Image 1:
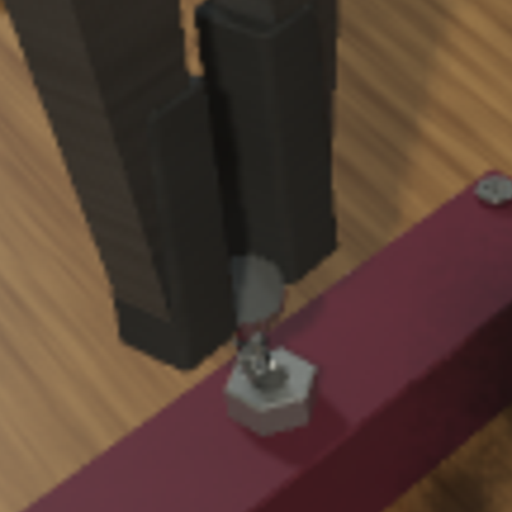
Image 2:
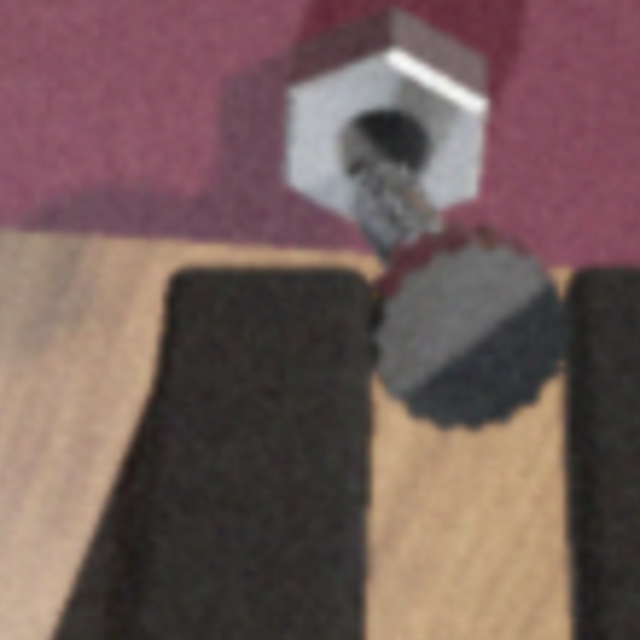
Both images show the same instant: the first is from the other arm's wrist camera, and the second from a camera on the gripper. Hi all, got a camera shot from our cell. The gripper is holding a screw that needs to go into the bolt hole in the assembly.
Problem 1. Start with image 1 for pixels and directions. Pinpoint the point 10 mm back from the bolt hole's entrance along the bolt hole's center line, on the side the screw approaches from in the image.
[262, 315]
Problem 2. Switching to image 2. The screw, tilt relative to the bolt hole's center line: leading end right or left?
Left
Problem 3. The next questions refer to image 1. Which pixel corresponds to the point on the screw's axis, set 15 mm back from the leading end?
[246, 304]
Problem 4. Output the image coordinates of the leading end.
[254, 364]
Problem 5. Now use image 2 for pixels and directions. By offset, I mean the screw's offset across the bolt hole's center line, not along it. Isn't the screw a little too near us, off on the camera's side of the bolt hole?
No
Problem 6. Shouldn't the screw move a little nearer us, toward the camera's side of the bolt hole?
Yes
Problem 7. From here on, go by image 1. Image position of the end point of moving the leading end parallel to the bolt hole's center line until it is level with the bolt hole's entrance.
[255, 369]
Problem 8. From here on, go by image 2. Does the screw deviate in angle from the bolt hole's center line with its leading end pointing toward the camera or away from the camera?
Away
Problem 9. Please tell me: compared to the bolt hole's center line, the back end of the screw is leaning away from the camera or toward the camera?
Toward
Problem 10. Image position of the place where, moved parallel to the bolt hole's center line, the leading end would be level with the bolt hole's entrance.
[383, 187]
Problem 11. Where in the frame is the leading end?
[383, 196]
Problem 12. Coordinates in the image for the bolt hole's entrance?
[383, 148]
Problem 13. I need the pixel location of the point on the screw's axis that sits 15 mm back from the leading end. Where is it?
[454, 309]
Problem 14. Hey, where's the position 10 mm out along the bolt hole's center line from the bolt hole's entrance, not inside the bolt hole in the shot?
[378, 266]
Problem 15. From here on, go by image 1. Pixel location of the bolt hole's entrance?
[270, 377]
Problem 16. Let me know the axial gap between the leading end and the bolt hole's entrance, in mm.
0.8 mm
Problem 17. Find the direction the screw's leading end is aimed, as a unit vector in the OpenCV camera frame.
[-0.05, 0.52, 0.86]
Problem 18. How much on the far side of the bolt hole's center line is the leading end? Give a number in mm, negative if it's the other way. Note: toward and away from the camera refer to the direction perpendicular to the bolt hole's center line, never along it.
1.8
